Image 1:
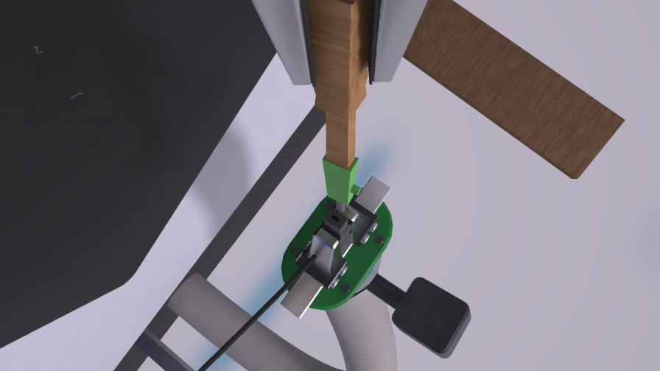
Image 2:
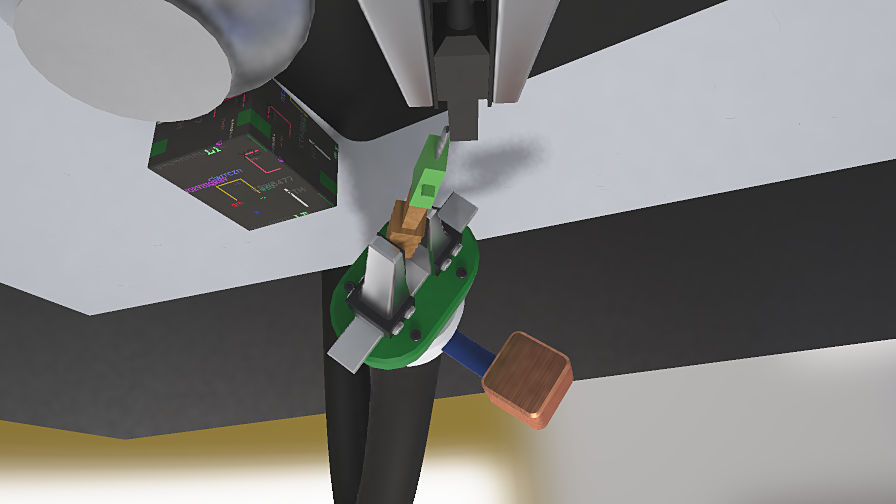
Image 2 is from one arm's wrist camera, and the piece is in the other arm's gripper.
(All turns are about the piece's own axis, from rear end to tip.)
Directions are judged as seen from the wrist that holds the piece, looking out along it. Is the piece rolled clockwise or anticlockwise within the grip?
clockwise
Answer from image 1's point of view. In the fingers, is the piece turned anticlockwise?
no
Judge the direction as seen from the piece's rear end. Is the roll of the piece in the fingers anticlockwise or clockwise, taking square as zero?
clockwise
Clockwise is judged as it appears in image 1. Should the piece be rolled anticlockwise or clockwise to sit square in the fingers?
anticlockwise
